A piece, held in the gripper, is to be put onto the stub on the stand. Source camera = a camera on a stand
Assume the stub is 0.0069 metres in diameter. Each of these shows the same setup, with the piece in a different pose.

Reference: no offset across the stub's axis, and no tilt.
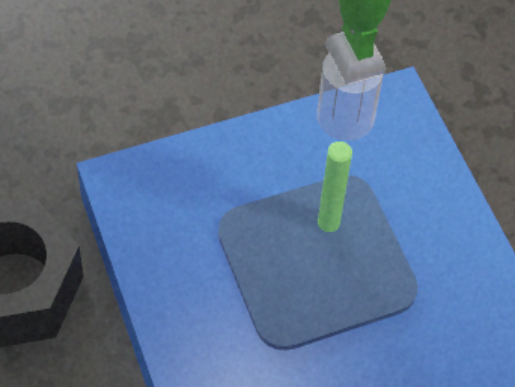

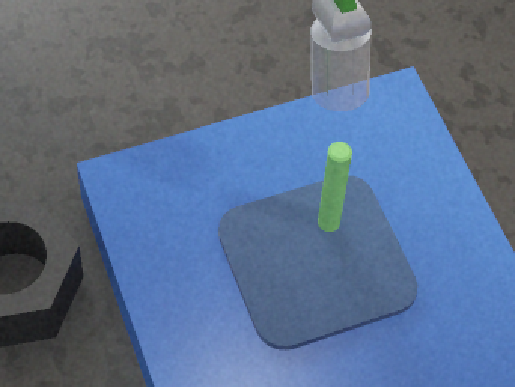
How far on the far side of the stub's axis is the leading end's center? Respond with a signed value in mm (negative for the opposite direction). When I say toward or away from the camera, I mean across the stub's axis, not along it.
6.1

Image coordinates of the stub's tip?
(340, 150)

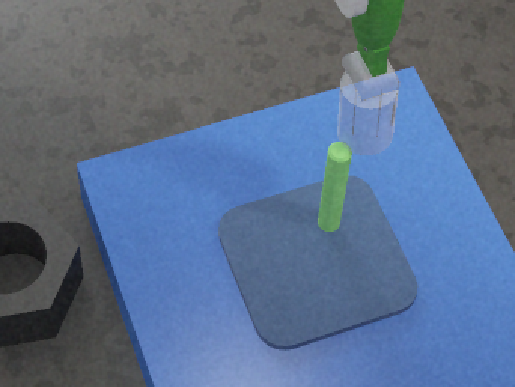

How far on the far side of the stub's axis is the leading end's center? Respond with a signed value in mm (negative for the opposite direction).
6.7

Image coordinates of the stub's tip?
(340, 150)
